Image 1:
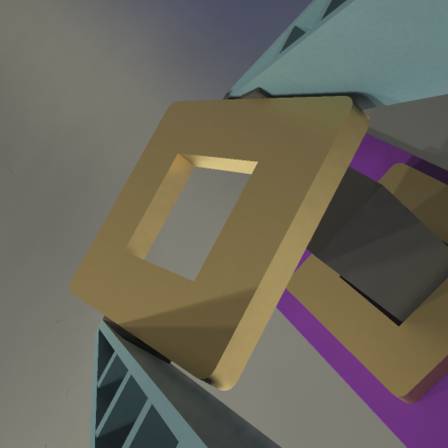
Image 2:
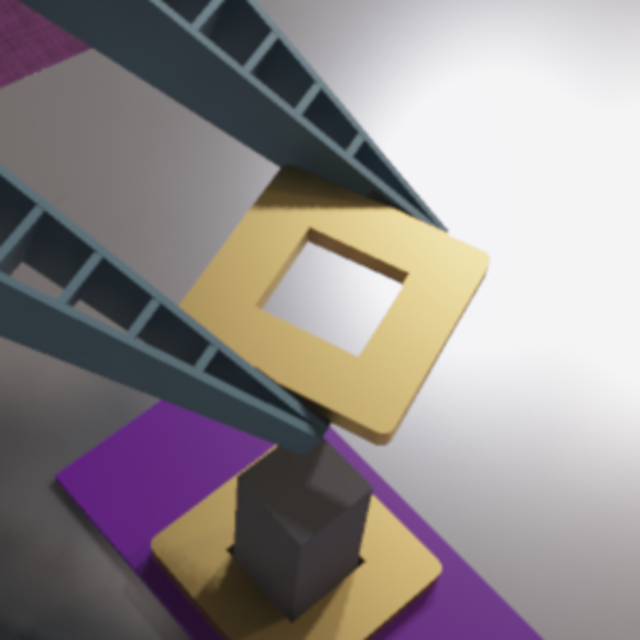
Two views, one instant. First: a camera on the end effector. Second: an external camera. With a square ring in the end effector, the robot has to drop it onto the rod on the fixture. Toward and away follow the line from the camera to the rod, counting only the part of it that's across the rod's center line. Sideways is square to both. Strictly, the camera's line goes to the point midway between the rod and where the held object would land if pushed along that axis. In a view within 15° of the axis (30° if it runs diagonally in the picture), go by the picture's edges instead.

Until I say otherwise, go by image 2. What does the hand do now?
Twist the square ring 20° clockwise, as seen from its tail end. Shift the square ring 25.8 mm nearer to the camera. Then slide it straight on.
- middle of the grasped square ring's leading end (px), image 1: x=204, y=223
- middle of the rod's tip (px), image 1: x=319, y=201
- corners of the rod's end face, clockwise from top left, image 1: x=323, y=151, x=382, y=184, x=316, y=256, x=266, y=215
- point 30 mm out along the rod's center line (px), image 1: x=247, y=140
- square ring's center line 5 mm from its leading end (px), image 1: x=188, y=212
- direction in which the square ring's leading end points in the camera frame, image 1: [0.76, 0.48, 0.45]
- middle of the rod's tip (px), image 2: x=305, y=482
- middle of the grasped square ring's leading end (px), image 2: x=331, y=304
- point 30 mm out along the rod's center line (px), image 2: x=313, y=417
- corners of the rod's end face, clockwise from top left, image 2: x=236, y=476, x=308, y=422, x=373, y=487, x=301, y=545
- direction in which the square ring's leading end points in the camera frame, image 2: [-0.02, 0.62, 0.78]
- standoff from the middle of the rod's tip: 36.8 mm
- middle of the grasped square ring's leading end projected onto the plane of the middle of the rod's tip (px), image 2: x=320, y=389
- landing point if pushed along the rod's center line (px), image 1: x=304, y=293
